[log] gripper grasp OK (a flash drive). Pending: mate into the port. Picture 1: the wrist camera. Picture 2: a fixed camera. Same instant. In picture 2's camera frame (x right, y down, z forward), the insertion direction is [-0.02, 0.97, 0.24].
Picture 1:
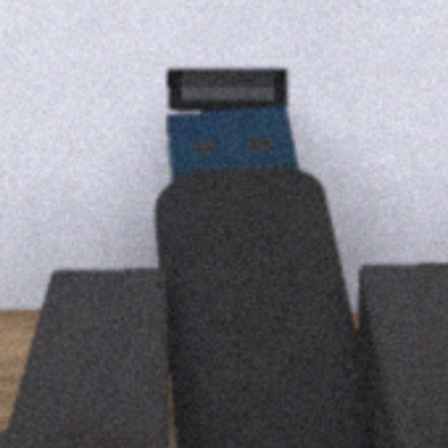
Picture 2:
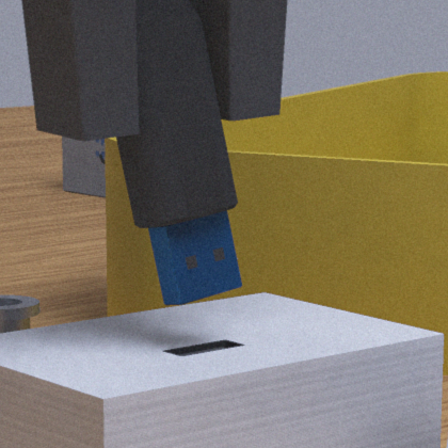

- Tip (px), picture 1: (226, 126)
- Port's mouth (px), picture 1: (227, 89)
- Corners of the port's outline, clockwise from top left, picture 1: (166, 67), (288, 67), (288, 111), (167, 111)
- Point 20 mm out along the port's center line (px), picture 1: (224, 189)
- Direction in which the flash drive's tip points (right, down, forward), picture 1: [-0.08, -0.63, 0.77]
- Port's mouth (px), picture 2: (204, 347)
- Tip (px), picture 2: (203, 296)
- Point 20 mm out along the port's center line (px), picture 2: (203, 216)
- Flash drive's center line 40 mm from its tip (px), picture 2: (148, 28)
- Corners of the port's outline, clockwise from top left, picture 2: (160, 350), (225, 339), (246, 345), (181, 356)
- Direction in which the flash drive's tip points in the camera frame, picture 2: [0.19, 0.96, 0.19]
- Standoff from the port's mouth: 8 mm
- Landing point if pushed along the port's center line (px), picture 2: (204, 348)
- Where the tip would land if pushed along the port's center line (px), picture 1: (227, 89)
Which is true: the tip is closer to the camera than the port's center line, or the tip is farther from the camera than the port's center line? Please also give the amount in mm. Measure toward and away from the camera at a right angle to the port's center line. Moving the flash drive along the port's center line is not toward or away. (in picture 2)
0 mm
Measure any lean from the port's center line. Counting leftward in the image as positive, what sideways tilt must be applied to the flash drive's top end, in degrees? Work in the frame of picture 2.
-12°
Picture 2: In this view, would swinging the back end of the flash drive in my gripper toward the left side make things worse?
Yes
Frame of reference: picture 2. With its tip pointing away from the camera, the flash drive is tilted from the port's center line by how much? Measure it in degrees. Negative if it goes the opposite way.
-4
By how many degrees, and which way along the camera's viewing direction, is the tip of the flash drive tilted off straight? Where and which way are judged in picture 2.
4° toward the camera
